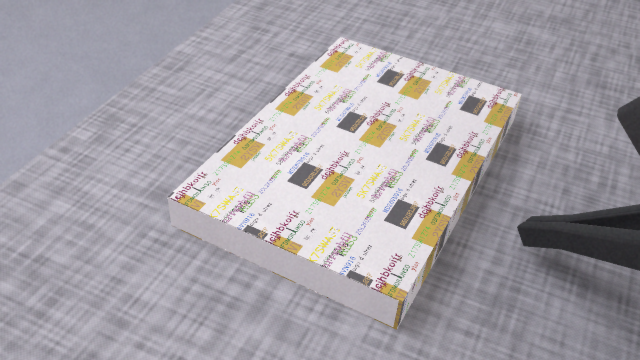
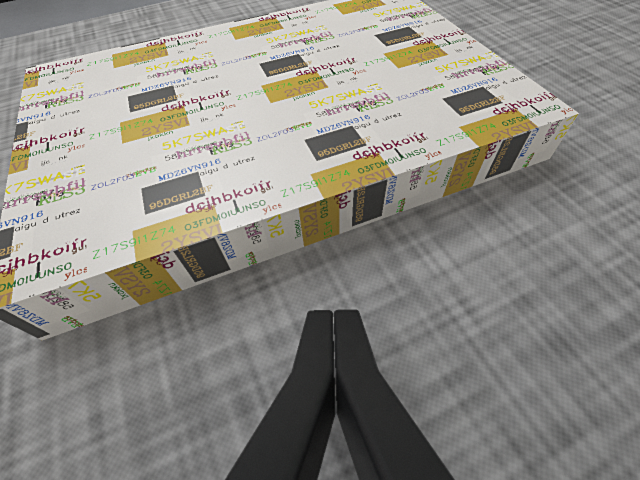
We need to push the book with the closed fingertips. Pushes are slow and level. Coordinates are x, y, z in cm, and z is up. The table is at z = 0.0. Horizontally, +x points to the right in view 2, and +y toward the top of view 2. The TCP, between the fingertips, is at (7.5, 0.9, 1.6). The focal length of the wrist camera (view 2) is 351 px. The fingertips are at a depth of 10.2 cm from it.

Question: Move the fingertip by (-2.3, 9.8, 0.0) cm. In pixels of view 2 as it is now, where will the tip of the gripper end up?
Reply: (277, 122)

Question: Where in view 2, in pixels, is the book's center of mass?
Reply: (272, 110)

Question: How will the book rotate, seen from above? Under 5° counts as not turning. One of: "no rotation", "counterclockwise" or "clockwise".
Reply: no rotation

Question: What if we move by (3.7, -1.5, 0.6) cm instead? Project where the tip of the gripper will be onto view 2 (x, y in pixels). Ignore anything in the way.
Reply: (484, 378)

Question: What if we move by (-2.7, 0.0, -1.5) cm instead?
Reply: (252, 346)
